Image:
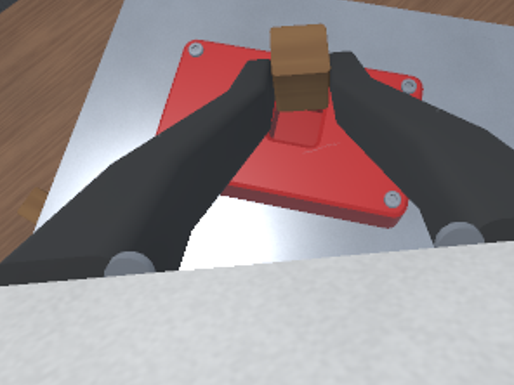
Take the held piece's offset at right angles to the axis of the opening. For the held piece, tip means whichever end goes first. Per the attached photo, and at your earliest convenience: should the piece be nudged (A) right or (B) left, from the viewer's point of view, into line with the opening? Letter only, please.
B
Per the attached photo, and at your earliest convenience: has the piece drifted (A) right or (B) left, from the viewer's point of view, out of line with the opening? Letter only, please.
A
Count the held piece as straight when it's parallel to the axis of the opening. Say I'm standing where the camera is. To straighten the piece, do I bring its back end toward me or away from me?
Toward
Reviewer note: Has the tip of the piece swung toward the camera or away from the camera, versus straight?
The tip has swung 4° toward the camera.
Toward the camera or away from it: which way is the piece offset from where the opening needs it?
Toward
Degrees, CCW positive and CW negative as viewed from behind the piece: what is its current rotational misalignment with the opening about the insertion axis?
16°
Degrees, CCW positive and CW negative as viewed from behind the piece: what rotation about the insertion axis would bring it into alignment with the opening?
-16°
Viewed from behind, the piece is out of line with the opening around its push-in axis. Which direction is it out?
Counterclockwise
